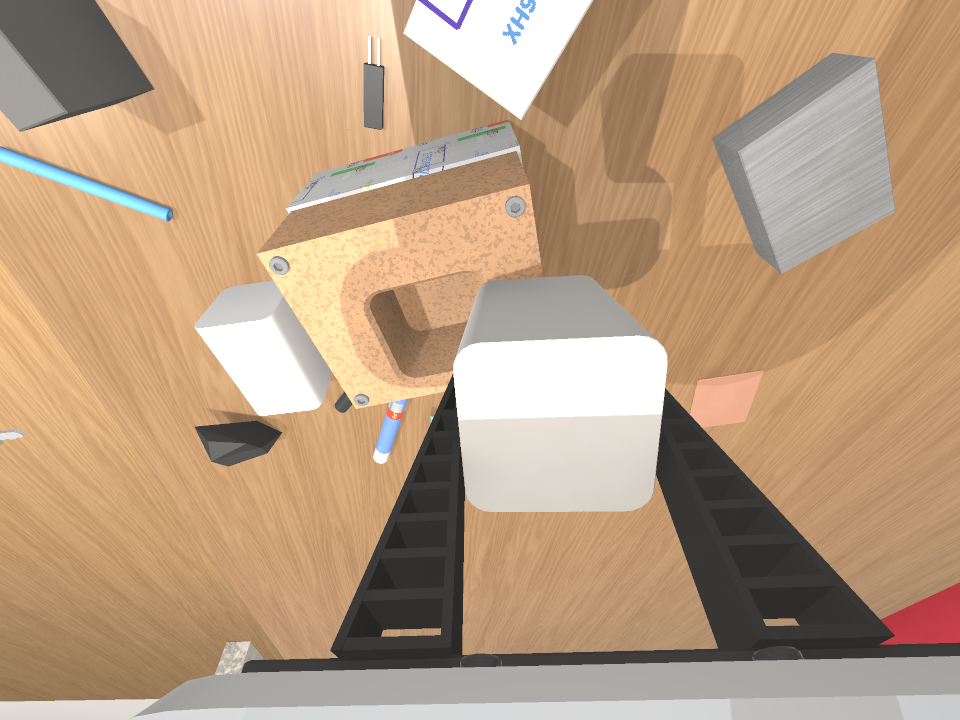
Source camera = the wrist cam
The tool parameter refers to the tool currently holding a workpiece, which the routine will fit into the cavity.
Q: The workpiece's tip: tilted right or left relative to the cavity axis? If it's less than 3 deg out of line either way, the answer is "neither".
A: Right

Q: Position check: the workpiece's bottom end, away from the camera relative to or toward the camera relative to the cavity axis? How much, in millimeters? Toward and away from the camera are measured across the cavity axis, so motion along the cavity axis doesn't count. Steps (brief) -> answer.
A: Tip at (537, 336), cavity at (438, 333)
Gap along the axis ≈ 12.4 mm
Pushed straight in, it lands at (533, 316)
Its miss has a component of 8.8 px toward the camera
Scale that way ≈ 2.09 px/mm
Offset = 8.8 / 2.09 = 4.2 mm
Final answer: Toward, 4.2 mm

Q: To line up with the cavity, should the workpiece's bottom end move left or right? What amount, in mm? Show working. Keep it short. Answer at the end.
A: Tip at (537, 336), cavity at (438, 333)
Gap along the axis ≈ 12.4 mm
Pushed straight in, it lands at (533, 316)
Its miss has a component of 95.7 px right
Scale that way ≈ 2.56 px/mm
Offset = 95.7 / 2.56 = 37.4 mm
Final answer: Left, 37.4 mm

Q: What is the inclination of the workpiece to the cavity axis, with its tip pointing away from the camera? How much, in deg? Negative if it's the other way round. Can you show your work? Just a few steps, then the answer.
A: Tip at (537, 336)
50 mm back along its center line: (550, 397)
If it were straight, that would be at (564, 447)
The difference has a component of 41.6 px toward the camera
At about 2.51 px/mm, that's 41.6 / 2.51 = 16.6 mm
Its back end leans asin(16.6 / 50) = 19° that way, so its tip points away from the camera
Final answer: 19

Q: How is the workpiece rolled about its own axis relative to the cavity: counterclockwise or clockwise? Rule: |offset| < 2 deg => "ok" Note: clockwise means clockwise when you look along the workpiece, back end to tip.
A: Clockwise

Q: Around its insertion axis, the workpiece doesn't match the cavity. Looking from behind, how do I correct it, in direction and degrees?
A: Counter-clockwise by 9°

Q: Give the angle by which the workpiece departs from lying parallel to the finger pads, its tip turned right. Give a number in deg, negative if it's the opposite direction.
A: 3

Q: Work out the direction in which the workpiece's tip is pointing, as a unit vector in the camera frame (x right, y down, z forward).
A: [0.07, -0.38, 0.92]

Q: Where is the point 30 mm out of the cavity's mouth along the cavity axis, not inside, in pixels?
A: (435, 386)

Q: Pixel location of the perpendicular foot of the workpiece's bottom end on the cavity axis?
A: (437, 353)
